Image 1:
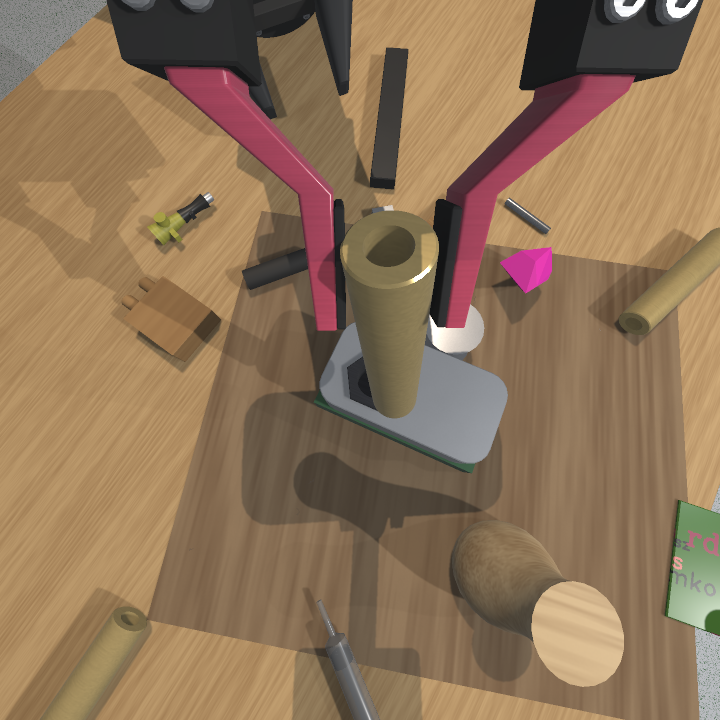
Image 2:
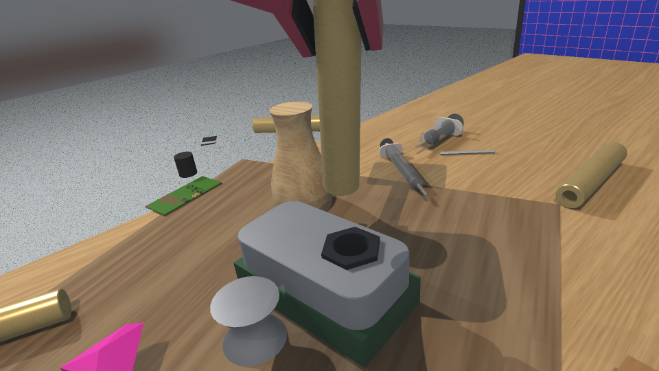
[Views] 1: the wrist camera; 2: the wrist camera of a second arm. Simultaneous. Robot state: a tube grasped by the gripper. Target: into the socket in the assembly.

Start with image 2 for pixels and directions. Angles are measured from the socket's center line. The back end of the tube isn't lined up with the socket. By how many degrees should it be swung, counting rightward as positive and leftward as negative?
-3°

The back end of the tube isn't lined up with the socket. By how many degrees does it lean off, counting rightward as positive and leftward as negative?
+3°

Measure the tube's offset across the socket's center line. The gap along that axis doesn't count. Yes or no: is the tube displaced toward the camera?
No

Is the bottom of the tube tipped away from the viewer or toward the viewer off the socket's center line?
away

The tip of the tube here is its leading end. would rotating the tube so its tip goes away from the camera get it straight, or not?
no
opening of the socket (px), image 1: x=375, y=379
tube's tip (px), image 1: x=394, y=397
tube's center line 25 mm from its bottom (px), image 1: x=393, y=377
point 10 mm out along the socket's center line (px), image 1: x=376, y=375
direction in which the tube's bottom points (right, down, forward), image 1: [0.10, 0.38, 0.92]
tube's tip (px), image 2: x=341, y=184
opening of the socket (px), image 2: x=350, y=244
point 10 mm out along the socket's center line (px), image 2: x=349, y=229
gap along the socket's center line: 29 mm
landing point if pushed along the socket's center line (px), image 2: x=345, y=227
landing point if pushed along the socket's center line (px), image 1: x=389, y=406
